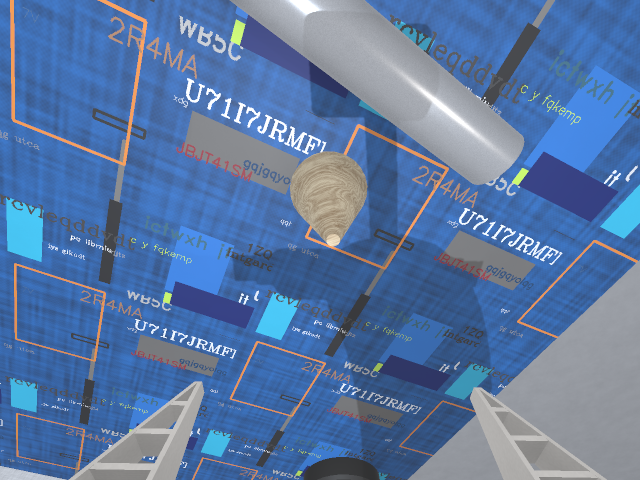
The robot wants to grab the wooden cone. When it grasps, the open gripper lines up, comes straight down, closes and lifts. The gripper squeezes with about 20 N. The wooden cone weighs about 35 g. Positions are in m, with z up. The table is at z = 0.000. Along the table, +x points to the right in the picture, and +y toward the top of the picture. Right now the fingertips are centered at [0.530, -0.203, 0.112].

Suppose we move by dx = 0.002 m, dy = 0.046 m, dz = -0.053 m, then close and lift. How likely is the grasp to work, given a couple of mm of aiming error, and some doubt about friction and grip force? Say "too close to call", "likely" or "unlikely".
likely
